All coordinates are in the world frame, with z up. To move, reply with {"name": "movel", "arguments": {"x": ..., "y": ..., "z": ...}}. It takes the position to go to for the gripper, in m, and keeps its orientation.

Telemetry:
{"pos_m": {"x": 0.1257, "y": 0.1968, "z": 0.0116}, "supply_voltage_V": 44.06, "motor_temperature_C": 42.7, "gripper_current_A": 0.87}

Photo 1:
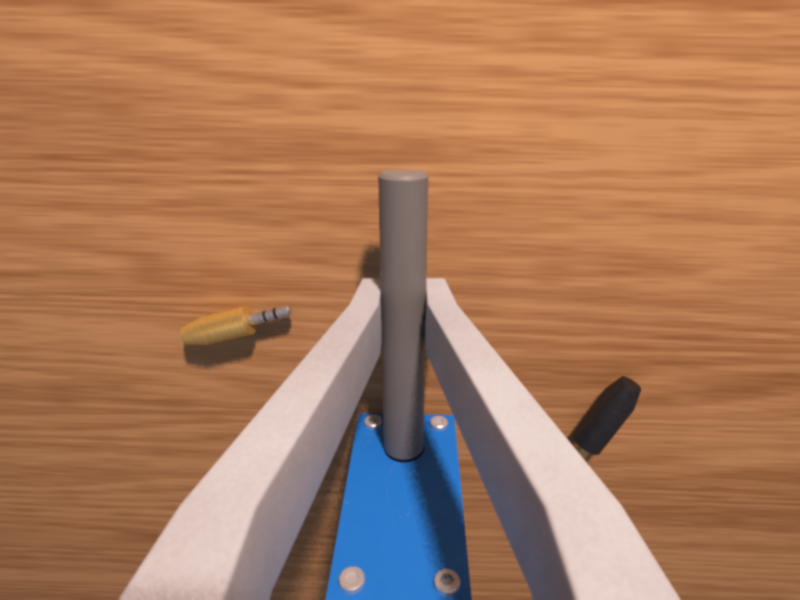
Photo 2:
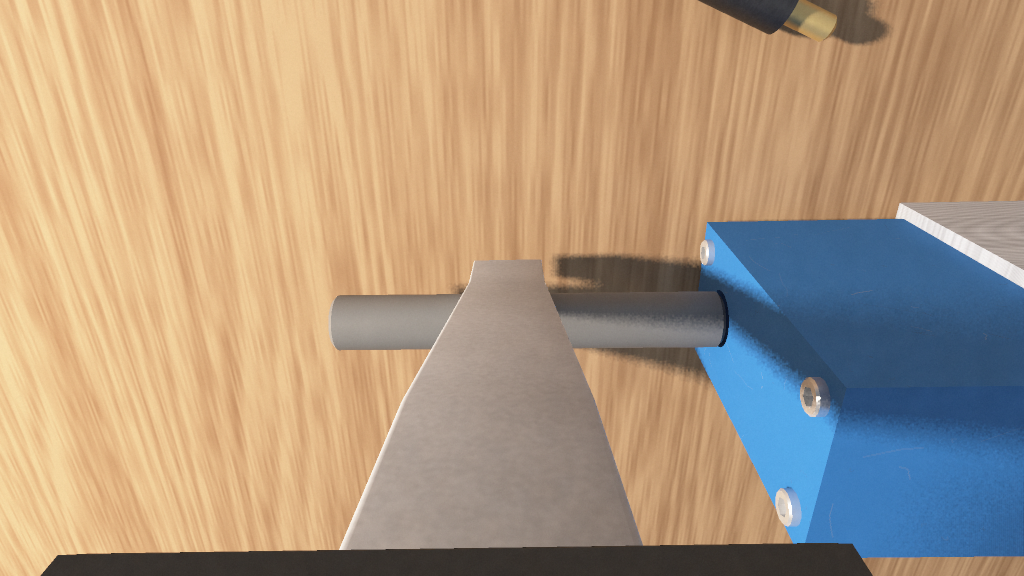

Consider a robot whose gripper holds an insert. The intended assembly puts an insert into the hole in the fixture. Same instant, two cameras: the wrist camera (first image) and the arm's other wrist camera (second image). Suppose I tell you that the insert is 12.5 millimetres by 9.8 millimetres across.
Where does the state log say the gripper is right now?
{"x": 0.1257, "y": 0.1968, "z": 0.0116}
